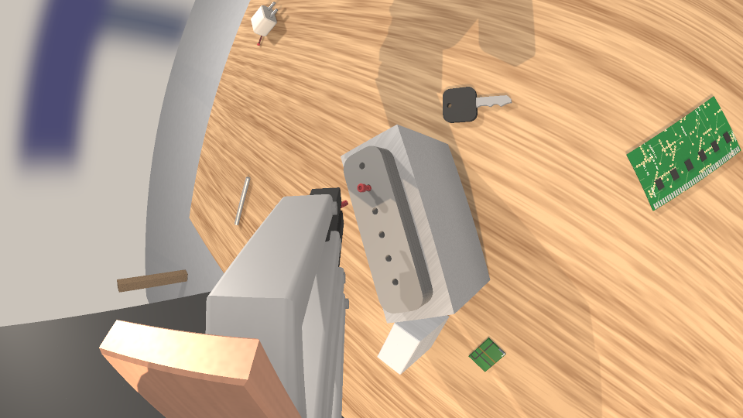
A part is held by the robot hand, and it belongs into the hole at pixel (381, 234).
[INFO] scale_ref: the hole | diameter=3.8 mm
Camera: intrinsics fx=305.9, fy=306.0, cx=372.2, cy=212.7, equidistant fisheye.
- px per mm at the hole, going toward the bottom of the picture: 1.9
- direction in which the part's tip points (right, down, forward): [0.72, -0.37, 0.59]
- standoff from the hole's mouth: 0.016 m
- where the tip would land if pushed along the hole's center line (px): (365, 202)
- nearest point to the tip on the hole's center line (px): (363, 237)
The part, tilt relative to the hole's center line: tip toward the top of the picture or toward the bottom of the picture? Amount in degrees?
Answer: Can't tell exactly from this view: somewhere between 34.0 degrees up and 9.0 degrees down. I'd look again from closer, or from another side.
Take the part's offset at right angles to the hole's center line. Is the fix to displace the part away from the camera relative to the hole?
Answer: No
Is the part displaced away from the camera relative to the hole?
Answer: Yes
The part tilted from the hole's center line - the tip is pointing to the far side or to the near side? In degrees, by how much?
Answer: Hard to tell from this view: somewhere between 29.0 degrees to the near side and 23.0 degrees to the far side. A closer look or another angle would help.
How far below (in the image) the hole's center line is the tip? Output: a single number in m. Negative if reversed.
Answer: -0.019
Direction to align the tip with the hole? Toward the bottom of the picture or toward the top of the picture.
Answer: down
